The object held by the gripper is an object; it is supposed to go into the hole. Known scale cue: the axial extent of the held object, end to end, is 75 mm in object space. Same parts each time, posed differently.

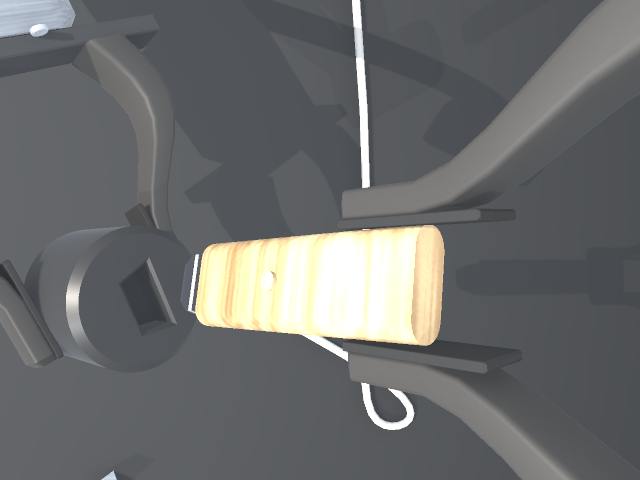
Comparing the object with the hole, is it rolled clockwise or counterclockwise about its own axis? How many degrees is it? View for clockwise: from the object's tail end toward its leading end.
35° clockwise

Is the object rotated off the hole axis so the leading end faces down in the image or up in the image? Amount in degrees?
2° down

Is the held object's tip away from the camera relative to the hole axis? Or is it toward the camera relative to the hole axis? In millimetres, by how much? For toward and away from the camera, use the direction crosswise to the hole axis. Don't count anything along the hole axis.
5.7 mm away

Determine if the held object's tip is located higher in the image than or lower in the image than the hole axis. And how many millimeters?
5.4 mm higher
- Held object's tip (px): (191, 284)
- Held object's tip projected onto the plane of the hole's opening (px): (167, 283)
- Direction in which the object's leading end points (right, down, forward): [-0.71, 0.06, 0.70]

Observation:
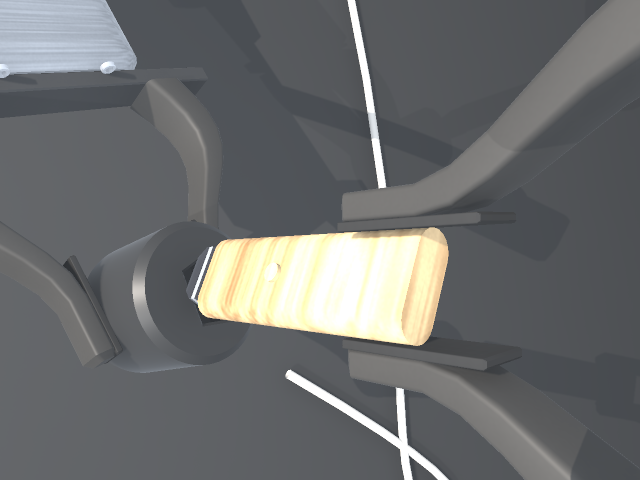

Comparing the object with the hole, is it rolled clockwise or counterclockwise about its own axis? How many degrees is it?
40° clockwise

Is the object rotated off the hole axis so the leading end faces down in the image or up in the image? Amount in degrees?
10° up

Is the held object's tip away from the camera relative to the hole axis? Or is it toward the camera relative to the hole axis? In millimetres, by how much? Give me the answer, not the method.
2.3 mm toward

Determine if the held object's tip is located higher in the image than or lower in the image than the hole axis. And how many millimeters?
4.4 mm higher
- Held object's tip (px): (200, 277)
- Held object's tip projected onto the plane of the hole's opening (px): (196, 279)
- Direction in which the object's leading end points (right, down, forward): [-0.67, 0.03, 0.74]

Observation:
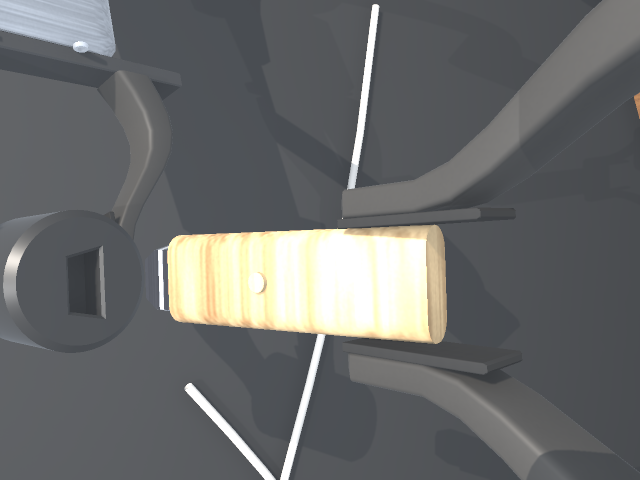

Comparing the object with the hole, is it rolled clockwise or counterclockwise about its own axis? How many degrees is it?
0°

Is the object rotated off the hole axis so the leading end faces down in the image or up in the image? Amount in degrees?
0°

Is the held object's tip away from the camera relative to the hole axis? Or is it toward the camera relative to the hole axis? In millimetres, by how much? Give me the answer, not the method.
3.3 mm away

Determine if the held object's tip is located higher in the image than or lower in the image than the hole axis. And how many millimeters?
2.0 mm higher
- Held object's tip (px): (154, 278)
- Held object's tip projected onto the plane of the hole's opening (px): (97, 276)
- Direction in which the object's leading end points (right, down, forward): [-0.83, 0.02, 0.56]

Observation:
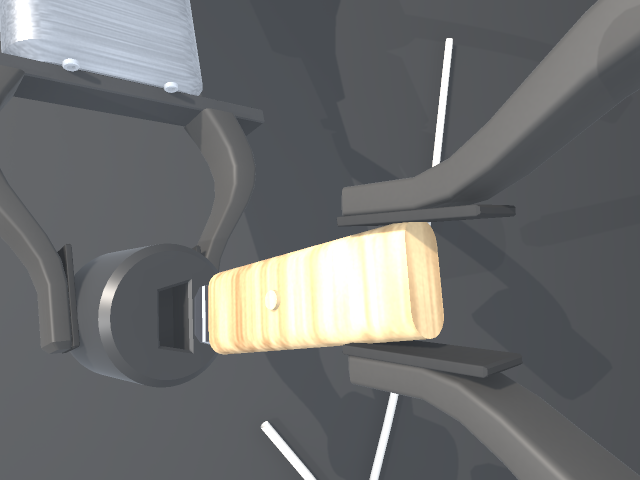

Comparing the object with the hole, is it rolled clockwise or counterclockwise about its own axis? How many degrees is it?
5° clockwise

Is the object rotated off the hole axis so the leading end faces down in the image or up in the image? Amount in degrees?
6° down

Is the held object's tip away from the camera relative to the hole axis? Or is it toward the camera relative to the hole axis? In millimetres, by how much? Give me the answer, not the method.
2.7 mm away

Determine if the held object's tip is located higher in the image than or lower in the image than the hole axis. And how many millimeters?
0.5 mm higher
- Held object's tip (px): (203, 316)
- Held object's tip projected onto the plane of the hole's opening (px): (184, 315)
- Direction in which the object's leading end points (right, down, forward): [-0.66, 0.19, 0.73]

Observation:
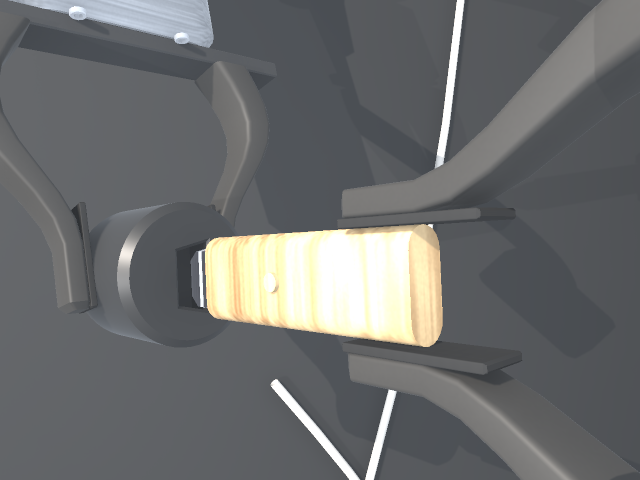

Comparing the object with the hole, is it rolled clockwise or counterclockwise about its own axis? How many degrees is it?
0°

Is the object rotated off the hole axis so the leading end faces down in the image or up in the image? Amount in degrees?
0°

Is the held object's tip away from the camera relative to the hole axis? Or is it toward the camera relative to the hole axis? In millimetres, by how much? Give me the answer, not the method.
0.0 mm

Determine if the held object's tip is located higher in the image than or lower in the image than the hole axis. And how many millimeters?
0.0 mm
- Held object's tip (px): (200, 277)
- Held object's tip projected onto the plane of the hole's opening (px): (194, 277)
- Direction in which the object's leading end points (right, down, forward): [-0.67, 0.03, 0.74]

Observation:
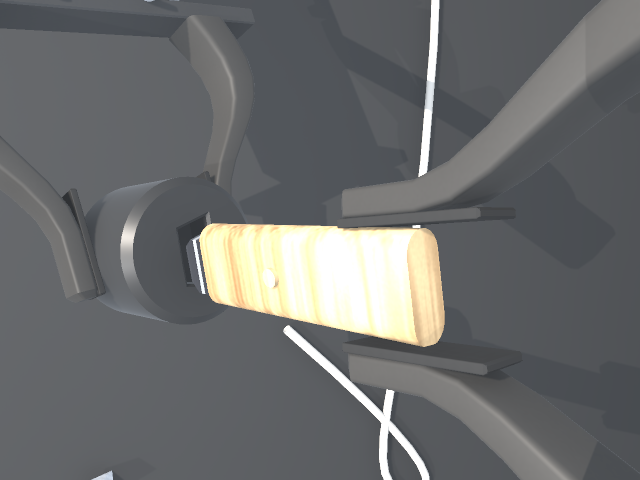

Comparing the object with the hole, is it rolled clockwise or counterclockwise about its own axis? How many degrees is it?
1° counterclockwise

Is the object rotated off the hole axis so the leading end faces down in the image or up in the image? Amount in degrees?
2° up

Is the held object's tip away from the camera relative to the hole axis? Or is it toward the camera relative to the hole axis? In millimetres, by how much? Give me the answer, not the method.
0.4 mm toward

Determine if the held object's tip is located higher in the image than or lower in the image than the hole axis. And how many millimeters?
2.2 mm lower
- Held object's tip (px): (198, 261)
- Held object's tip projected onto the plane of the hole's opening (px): (197, 261)
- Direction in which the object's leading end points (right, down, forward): [-0.68, -0.03, 0.73]

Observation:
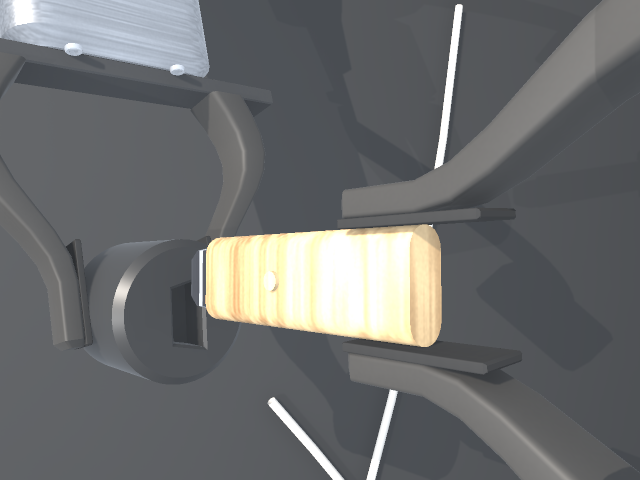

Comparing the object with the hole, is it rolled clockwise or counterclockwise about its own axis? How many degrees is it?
3° clockwise

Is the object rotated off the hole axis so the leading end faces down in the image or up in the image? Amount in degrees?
0°

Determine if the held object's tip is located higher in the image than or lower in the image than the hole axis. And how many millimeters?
10.3 mm higher
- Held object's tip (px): (200, 277)
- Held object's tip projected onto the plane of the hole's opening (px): (190, 277)
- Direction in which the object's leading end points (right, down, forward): [-0.67, 0.03, 0.74]
